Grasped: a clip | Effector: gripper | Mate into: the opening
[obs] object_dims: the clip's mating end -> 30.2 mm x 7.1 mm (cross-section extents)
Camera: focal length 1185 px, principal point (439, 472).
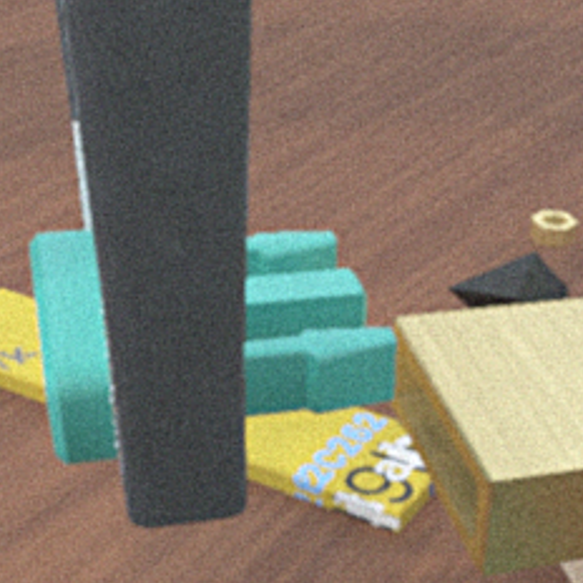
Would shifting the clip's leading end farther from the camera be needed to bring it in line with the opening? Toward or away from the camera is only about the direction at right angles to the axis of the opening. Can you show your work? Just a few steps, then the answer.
Leading end at (360, 310), opening at (433, 438)
Gap along the axis ≈ 10.6 mm
Pushed straight in, it lands at (453, 301)
Its miss has a component of 34.7 px closer to the camera
Scale that way ≈ 2.58 px/mm
Offset = 34.7 / 2.58 = 13.4 mm
Answer: Yes
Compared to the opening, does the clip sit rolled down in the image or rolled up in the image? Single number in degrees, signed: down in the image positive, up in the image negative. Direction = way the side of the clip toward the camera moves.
-2
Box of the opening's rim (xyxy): [396, 347, 479, 542]
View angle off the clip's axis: 76°
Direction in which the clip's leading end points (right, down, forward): [0.95, -0.13, 0.29]
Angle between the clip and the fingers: 90°
